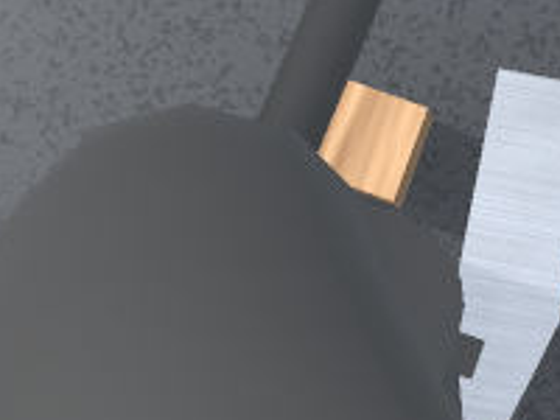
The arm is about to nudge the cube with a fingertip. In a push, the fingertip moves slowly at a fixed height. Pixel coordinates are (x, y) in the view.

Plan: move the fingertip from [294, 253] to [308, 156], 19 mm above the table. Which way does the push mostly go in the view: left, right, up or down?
up

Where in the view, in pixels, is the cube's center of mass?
[368, 142]

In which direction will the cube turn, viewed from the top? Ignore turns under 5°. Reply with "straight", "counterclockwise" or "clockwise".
clockwise
